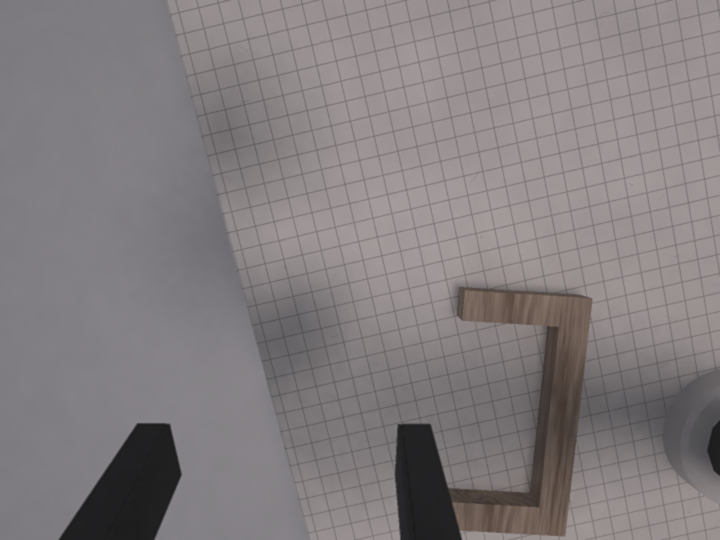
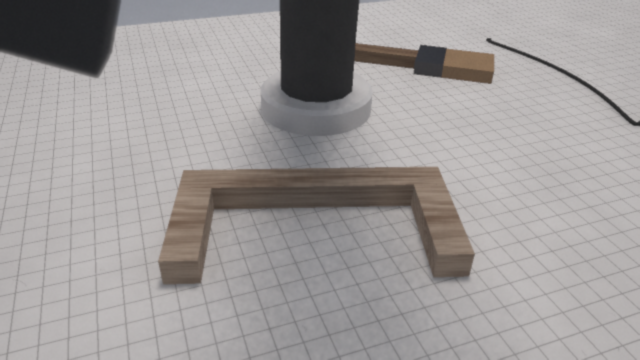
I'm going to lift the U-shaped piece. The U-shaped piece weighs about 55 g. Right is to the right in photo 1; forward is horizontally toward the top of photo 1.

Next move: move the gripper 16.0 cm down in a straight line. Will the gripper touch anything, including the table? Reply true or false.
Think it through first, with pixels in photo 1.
Path of the gripper's tip: (286, 449) to (326, 325)
Height above the table: 17.5 cm to 1.5 cm
Nothing is in the way.
Answer: false
